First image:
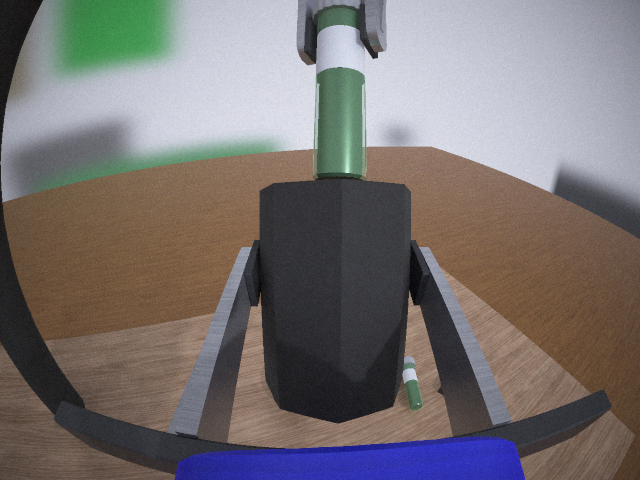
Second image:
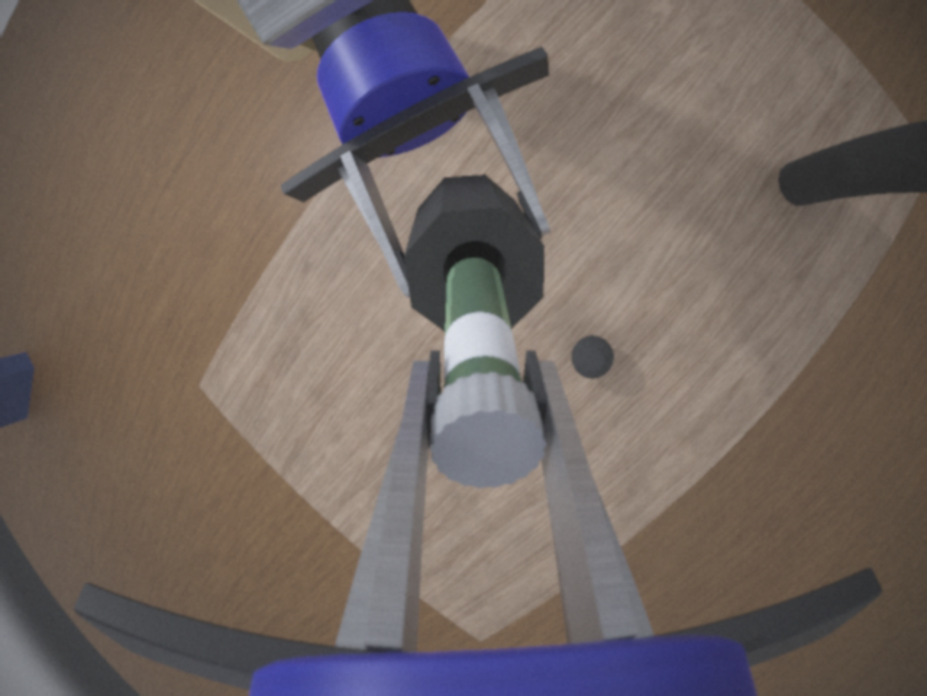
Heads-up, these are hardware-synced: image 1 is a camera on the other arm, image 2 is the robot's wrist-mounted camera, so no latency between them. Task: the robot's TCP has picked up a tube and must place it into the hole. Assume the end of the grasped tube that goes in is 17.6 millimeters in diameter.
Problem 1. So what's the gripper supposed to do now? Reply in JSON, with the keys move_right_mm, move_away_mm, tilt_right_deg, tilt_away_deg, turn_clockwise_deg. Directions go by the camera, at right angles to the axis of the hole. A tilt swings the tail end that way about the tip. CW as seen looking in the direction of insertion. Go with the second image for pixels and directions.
{"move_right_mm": 0.9, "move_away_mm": -2.3, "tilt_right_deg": 1, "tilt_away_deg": -2, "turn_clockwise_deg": 0}

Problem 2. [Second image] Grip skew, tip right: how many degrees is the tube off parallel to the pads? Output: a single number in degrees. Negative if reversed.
-1
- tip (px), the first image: [339, 180]
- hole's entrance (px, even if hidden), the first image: [334, 189]
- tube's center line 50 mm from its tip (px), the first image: [340, 51]
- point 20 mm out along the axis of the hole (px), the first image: [334, 129]
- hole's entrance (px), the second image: [474, 271]
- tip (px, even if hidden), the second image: [473, 281]
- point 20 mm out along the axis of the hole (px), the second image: [478, 296]
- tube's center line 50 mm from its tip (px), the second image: [481, 372]
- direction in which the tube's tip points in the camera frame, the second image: [-0.02, -0.55, 0.83]
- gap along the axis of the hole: 3 mm
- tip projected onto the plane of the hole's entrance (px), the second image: [473, 277]
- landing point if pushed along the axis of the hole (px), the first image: [339, 189]
